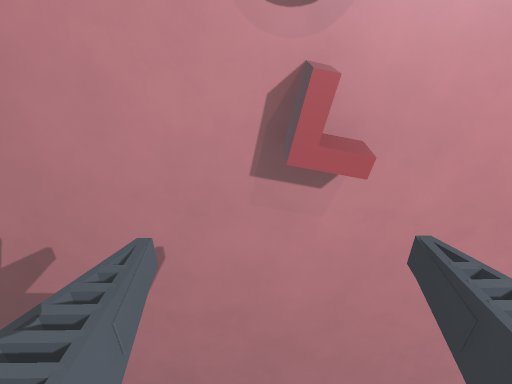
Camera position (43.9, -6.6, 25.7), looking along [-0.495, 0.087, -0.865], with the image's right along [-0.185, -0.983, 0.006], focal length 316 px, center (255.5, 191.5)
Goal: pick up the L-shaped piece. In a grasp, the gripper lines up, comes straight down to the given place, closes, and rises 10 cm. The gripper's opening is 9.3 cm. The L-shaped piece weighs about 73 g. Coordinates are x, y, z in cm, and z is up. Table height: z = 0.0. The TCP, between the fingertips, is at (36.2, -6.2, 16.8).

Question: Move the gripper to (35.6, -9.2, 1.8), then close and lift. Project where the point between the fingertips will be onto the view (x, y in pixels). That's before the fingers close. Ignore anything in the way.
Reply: (307, 122)

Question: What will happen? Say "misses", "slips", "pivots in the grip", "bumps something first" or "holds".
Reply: holds

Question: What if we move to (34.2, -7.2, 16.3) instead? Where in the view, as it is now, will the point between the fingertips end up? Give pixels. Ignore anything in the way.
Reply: (314, 277)

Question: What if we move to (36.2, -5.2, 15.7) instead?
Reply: (257, 235)
